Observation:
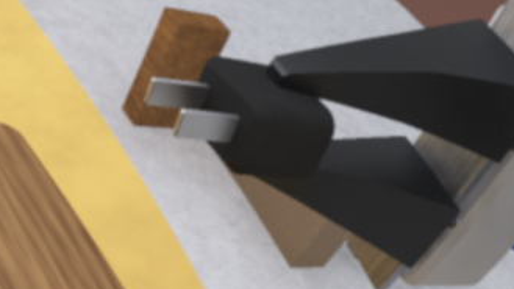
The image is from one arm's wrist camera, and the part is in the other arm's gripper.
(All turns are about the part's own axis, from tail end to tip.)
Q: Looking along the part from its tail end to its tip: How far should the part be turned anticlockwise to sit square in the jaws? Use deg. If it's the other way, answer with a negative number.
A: 7

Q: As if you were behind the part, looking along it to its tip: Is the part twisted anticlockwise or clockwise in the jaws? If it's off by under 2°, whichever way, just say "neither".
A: Clockwise
